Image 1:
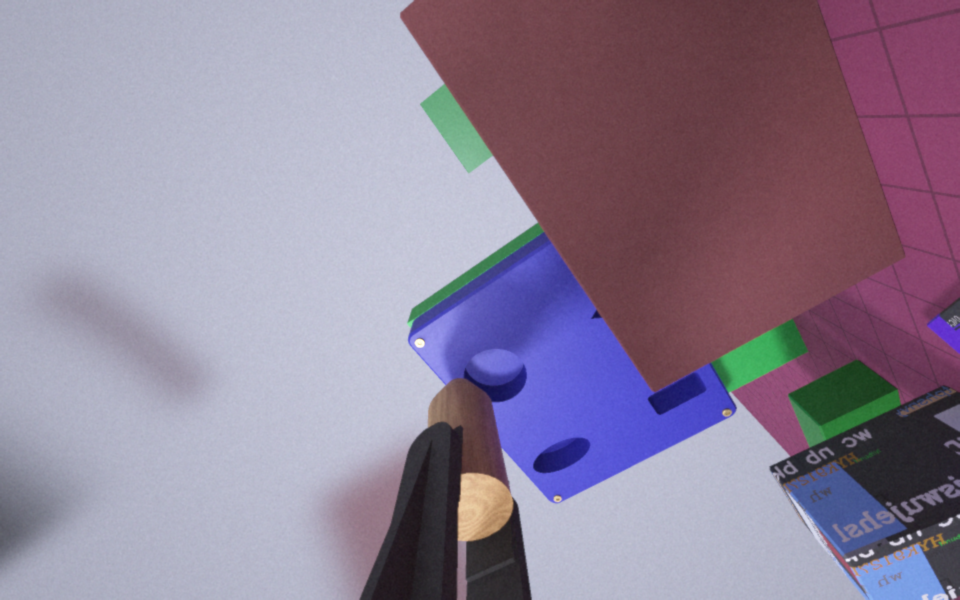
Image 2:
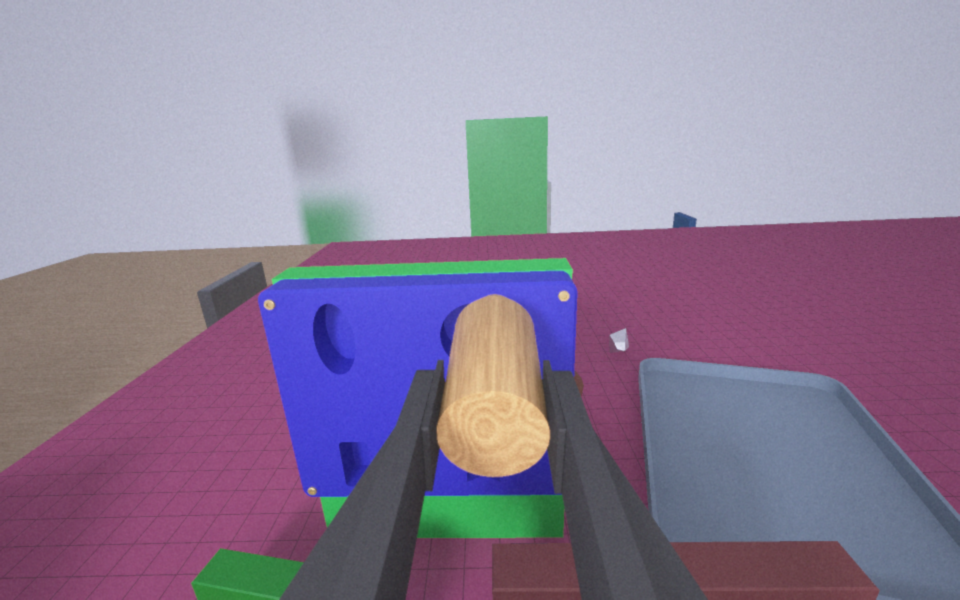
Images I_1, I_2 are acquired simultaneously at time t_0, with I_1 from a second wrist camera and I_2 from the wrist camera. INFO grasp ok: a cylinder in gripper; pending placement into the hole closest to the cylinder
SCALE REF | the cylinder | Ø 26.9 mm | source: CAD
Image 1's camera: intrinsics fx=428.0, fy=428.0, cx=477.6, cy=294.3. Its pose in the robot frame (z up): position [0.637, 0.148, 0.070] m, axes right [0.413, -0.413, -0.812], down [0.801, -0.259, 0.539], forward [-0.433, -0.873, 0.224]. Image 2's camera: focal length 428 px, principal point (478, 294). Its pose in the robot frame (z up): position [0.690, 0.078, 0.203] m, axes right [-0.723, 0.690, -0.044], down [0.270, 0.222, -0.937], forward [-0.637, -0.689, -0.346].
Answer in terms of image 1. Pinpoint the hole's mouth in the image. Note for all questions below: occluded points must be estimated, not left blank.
(495, 376)
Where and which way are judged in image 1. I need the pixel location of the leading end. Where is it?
(458, 390)
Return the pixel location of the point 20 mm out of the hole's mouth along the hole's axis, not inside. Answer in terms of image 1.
(497, 403)
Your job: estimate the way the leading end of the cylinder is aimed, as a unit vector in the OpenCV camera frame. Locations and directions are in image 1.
[-0.09, -0.35, 0.93]
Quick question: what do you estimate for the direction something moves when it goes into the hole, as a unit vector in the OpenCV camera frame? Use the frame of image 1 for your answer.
[-0.01, -0.39, 0.92]
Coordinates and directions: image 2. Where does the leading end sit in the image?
(494, 309)
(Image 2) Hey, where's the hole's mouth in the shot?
(476, 336)
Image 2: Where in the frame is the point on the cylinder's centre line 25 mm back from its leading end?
(494, 346)
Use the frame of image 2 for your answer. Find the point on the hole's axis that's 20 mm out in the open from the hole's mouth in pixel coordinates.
(474, 361)
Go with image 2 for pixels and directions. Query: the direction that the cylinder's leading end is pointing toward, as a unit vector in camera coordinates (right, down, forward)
[0.04, -0.44, 0.90]
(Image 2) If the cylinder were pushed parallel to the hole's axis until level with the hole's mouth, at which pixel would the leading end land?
(494, 302)
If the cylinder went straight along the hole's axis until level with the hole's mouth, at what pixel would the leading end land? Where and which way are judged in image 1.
(459, 380)
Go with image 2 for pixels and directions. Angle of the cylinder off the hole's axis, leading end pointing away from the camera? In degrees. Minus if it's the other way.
-6
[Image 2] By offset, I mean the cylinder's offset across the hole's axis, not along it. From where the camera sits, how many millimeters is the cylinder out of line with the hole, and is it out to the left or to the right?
7 mm, to the right
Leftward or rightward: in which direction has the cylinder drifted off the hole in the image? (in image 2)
Rightward
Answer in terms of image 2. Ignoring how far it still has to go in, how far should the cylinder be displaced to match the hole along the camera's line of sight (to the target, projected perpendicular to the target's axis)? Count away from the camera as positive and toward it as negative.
+15 mm
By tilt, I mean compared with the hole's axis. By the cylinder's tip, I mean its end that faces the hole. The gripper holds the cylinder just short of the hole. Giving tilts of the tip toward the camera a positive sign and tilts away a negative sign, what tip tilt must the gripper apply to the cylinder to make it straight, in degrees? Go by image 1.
+3°
